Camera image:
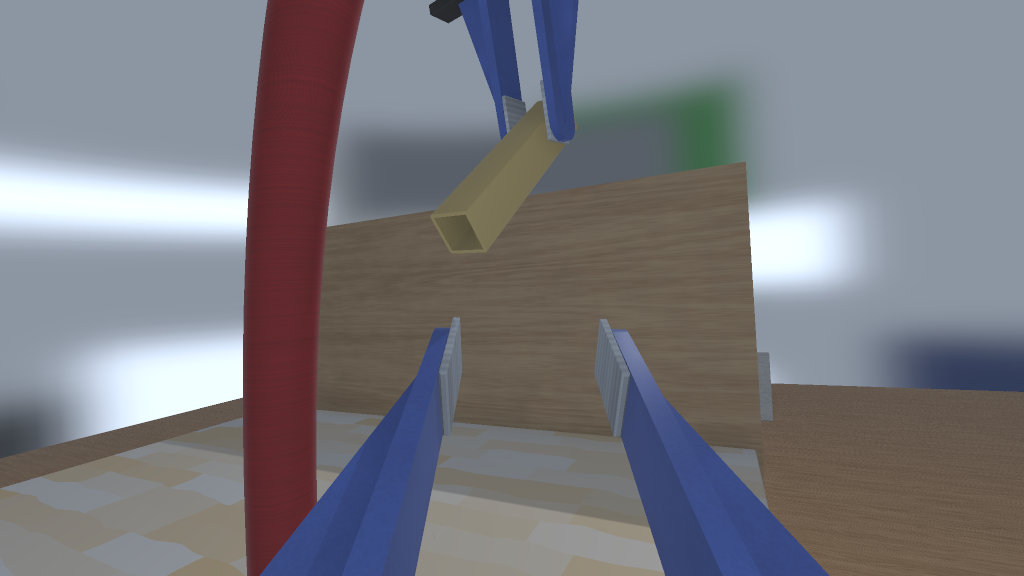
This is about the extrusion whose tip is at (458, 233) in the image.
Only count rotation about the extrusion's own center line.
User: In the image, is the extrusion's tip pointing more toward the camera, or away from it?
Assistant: toward
